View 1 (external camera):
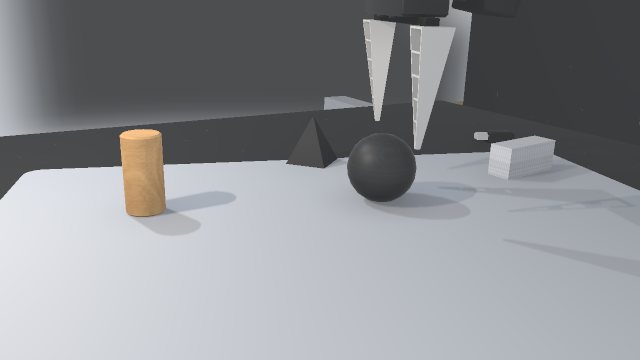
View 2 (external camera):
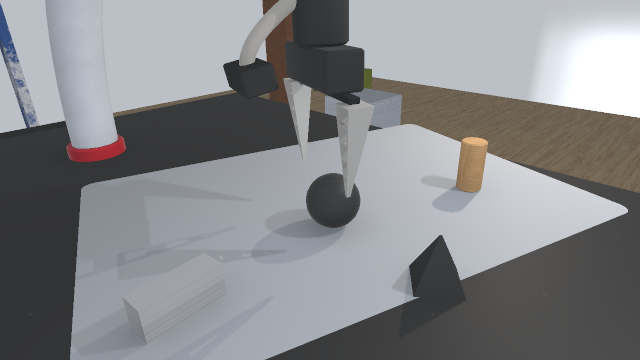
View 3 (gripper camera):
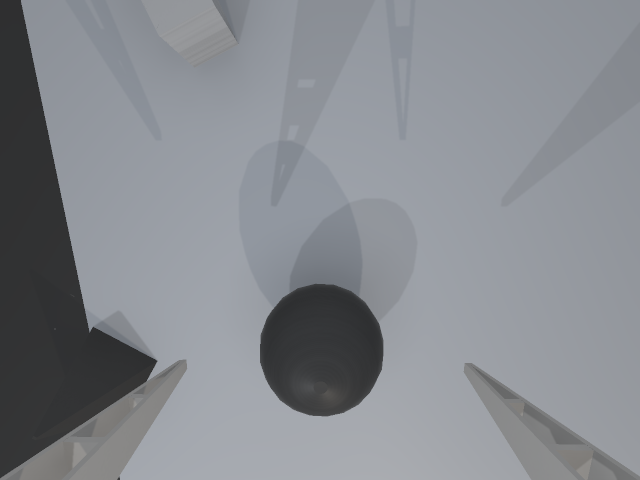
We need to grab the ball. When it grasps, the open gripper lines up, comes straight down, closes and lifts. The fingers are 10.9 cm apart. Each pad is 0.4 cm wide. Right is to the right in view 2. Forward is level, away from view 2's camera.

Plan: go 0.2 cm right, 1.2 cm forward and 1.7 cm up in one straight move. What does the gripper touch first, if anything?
Nothing
